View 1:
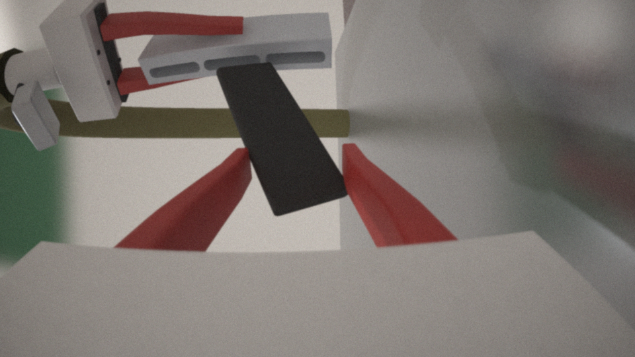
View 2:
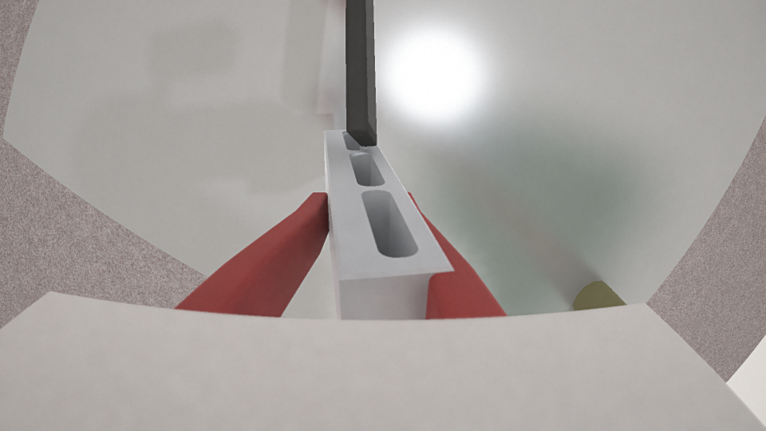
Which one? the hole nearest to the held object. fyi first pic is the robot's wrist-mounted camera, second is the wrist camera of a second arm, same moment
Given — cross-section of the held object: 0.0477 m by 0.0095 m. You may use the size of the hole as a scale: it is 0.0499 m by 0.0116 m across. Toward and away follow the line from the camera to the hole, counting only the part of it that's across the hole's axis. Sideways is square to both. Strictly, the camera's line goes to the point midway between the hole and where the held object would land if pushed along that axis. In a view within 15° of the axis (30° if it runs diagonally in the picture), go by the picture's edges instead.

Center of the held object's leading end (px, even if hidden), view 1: (244, 68)
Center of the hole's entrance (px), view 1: (231, 62)
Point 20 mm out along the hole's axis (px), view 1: (227, 76)
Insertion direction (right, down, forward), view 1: [-0.04, -0.83, 0.55]
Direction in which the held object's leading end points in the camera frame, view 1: [-0.43, -0.76, 0.49]
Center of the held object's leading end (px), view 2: (363, 139)
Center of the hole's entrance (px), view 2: (365, 167)
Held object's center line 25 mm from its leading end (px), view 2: (362, 90)
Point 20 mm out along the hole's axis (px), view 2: (365, 124)
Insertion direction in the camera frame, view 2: [-0.02, 0.90, 0.43]
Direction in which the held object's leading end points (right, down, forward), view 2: [0.03, 1.00, 0.04]
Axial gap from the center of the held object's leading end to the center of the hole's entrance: 0.99 cm
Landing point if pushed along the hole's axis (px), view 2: (363, 159)
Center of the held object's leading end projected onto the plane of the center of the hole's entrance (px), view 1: (246, 62)

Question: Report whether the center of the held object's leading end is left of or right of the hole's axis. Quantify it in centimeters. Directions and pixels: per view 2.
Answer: 0.09 cm left

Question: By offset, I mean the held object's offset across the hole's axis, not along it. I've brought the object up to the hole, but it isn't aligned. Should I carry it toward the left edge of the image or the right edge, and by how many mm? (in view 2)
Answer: The right edge, 0.9 mm

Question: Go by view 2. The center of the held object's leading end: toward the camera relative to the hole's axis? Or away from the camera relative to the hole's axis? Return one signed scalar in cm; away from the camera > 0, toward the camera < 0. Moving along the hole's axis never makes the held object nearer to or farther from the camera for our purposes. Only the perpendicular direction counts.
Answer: 1.26

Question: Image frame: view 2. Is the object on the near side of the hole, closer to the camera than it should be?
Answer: No

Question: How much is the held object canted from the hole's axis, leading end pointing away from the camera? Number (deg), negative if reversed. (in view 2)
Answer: -23

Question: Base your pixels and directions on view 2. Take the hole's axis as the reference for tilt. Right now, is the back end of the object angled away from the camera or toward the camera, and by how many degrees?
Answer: Away from the camera, 23 degrees

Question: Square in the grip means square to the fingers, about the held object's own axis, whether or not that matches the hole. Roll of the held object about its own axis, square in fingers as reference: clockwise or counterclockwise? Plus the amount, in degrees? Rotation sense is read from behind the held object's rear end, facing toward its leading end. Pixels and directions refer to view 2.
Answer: 15 degrees clockwise

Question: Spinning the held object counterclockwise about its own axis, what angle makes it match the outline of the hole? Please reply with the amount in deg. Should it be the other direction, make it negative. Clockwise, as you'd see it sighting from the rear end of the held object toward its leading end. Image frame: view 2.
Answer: 14

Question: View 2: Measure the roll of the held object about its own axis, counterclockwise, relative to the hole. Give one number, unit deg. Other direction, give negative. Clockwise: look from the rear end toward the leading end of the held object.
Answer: -14

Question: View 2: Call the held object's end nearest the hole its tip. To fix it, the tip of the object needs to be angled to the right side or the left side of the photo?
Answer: It needs to be angled to the left side.

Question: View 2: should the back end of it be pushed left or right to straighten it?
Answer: right
